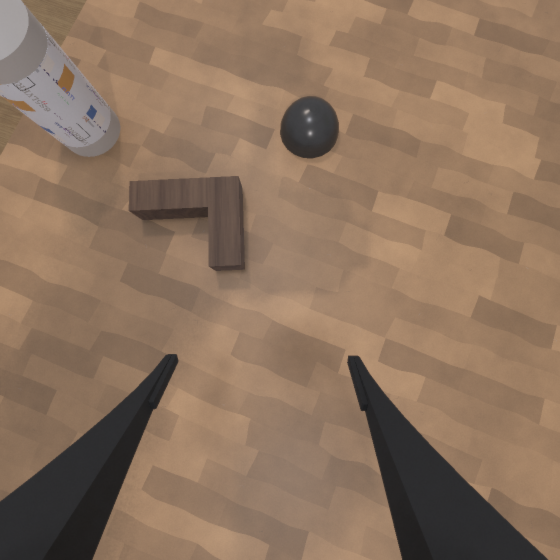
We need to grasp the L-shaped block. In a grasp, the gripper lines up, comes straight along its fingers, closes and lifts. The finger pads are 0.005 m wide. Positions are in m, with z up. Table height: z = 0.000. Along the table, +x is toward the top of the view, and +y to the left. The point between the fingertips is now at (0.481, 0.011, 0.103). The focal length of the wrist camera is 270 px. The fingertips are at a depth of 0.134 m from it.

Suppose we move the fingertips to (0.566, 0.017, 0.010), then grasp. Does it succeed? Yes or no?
No

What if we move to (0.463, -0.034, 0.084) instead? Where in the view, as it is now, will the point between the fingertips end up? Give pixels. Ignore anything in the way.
(347, 386)

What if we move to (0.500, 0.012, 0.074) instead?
(264, 318)

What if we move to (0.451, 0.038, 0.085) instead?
(216, 407)

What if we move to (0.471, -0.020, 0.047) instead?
(313, 359)

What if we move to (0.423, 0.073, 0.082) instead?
(152, 460)

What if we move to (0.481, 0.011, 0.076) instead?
(265, 350)

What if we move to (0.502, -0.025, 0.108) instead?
(337, 313)

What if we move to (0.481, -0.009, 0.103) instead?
(302, 358)
